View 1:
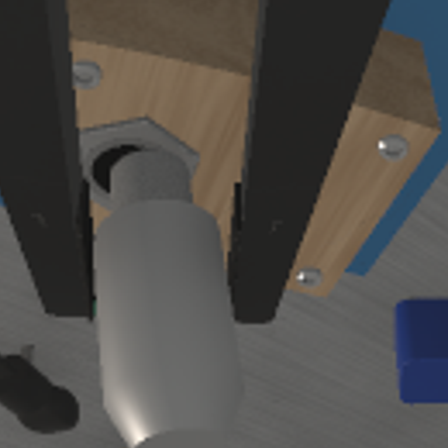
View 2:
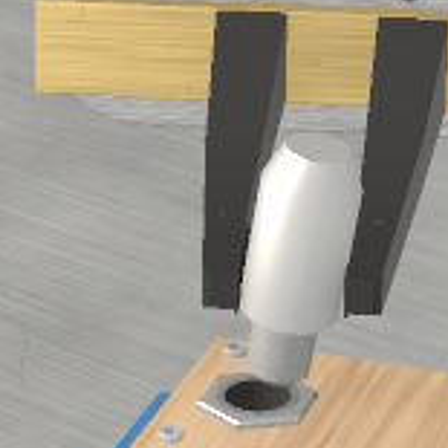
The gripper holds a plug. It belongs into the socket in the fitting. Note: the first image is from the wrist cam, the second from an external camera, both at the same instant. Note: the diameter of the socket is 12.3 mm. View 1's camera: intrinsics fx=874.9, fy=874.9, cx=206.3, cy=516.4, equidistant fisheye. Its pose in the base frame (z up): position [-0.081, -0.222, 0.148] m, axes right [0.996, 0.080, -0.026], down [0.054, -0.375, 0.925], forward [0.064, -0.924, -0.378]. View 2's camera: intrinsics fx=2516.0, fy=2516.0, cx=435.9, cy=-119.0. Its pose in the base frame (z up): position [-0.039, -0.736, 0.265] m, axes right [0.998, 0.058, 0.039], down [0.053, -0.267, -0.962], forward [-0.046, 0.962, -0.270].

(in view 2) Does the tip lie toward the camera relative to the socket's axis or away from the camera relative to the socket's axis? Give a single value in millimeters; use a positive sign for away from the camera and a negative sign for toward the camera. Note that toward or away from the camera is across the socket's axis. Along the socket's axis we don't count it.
3.6

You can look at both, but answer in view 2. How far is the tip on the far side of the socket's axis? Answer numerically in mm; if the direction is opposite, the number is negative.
3.6

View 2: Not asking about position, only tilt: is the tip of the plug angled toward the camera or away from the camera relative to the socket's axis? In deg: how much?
away, 4°

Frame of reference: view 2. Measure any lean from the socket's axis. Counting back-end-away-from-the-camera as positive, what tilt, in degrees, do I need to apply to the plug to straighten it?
4 degrees
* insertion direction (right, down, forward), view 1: [0.03, -0.93, 0.38]

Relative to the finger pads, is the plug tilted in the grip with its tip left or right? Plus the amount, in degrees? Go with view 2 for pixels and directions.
left, 8°

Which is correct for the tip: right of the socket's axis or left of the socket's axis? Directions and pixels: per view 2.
right

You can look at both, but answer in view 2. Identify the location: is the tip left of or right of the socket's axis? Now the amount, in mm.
right, 3.3 mm
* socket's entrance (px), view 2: [257, 395]
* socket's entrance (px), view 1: [130, 172]
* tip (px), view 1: [148, 167]
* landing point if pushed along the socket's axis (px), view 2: [275, 386]
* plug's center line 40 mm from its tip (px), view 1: [174, 400]
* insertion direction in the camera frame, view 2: [-0.04, 0.96, 0.27]
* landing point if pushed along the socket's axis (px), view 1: [149, 155]
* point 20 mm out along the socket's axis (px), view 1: [119, 270]
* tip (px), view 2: [276, 374]
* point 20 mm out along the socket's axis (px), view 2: [259, 294]
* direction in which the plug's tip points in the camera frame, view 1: [-0.12, -0.94, 0.31]
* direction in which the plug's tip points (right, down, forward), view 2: [-0.18, 0.93, 0.33]

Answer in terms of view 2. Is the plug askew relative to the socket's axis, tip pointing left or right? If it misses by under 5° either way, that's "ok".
left

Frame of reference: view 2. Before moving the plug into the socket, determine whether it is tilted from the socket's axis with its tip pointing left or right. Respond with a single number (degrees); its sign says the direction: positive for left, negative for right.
8
